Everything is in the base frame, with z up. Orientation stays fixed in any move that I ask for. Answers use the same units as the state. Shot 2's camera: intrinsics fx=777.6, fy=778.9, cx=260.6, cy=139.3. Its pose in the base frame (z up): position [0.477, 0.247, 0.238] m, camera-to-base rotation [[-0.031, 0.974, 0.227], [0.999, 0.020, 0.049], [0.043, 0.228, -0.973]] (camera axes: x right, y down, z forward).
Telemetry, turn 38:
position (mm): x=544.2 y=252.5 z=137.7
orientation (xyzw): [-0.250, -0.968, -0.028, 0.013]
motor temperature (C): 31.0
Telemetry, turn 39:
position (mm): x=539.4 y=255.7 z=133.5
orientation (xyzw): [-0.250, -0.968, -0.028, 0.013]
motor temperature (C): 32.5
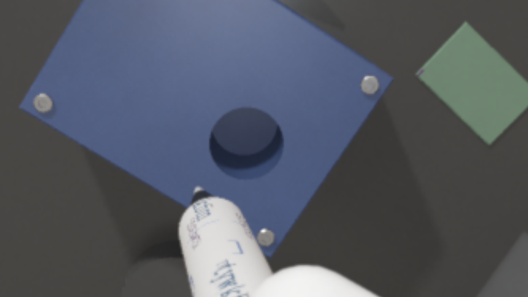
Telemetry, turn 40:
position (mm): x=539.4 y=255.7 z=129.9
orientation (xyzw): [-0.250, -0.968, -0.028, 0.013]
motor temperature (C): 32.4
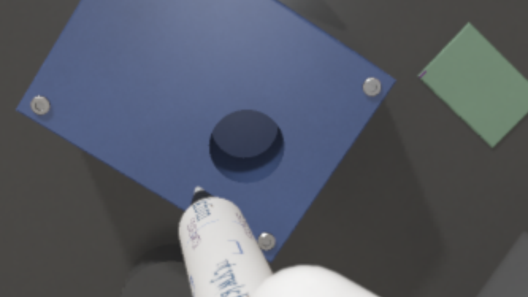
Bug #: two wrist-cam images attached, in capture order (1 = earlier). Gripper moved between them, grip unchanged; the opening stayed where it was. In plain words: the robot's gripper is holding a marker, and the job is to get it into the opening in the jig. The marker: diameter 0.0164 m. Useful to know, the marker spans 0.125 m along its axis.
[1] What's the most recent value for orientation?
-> [-0.250, -0.968, -0.028, 0.013]
